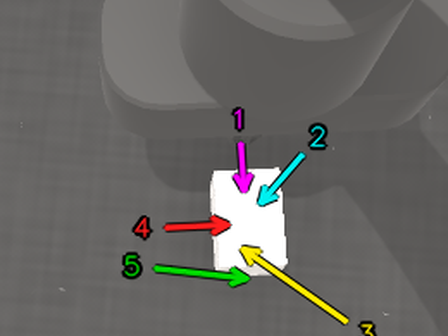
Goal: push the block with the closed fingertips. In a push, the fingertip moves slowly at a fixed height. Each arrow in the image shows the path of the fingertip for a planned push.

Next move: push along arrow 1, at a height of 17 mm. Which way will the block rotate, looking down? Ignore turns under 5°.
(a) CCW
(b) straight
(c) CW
b
